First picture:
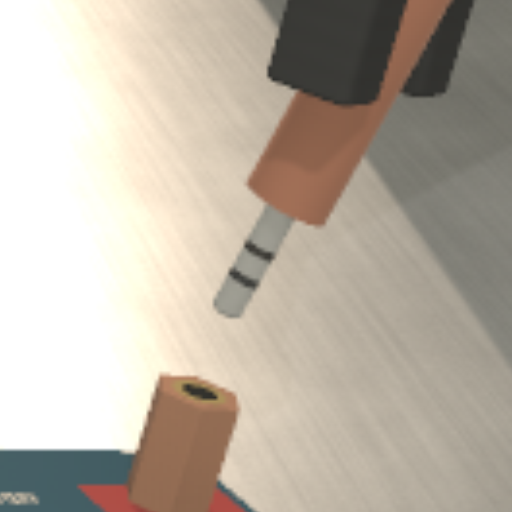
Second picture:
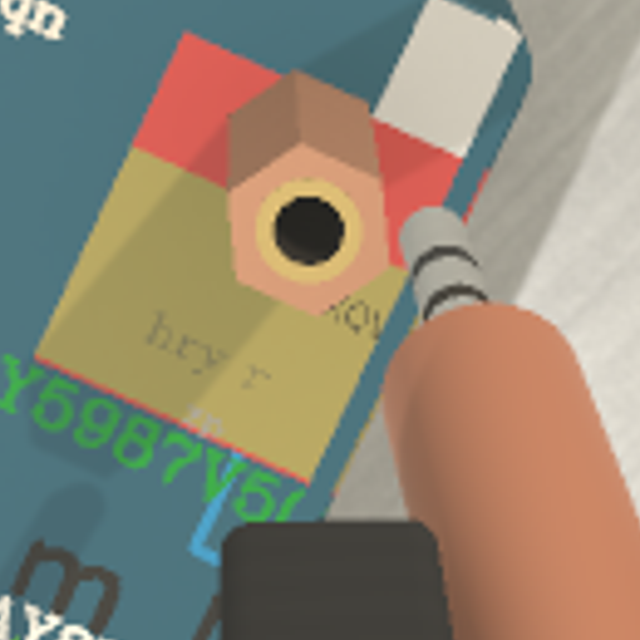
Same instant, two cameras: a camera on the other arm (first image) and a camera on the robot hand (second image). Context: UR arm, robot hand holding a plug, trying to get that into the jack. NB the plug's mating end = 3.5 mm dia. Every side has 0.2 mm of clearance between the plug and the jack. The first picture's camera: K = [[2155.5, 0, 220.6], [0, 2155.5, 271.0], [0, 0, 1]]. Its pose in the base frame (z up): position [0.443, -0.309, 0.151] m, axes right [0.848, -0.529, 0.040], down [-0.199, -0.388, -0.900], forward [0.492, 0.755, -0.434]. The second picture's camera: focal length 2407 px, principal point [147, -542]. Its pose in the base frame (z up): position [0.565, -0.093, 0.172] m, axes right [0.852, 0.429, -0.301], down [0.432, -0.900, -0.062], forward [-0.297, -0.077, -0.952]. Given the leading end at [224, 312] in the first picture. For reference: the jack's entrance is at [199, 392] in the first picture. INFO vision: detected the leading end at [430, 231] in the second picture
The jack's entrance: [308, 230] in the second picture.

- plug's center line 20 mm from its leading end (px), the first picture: [312, 155]
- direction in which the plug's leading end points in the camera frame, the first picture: [-0.47, 0.85, 0.25]
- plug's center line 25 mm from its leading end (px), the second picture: [531, 551]
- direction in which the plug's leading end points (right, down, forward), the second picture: [-0.06, -0.24, 0.97]
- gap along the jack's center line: 7 mm
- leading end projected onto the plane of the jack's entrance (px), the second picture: [420, 180]
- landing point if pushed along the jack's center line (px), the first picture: [205, 373]

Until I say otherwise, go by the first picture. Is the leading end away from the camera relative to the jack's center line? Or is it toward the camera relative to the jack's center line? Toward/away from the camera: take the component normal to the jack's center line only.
away

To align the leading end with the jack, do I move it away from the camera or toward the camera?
toward

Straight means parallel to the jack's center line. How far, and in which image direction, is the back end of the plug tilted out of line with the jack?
12° to the right

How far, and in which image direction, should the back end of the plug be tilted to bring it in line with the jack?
12° to the left
